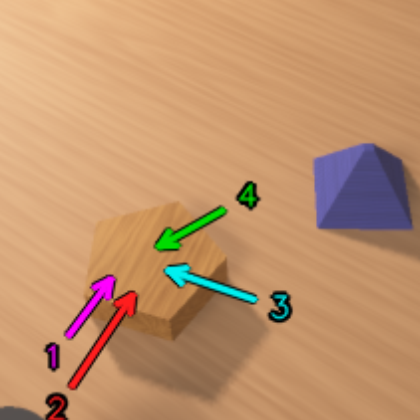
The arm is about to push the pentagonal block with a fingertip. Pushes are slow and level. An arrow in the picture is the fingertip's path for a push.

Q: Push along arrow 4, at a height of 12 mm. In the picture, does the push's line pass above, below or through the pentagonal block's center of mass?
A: Above it

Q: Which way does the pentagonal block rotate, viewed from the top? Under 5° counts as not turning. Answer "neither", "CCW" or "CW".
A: CCW
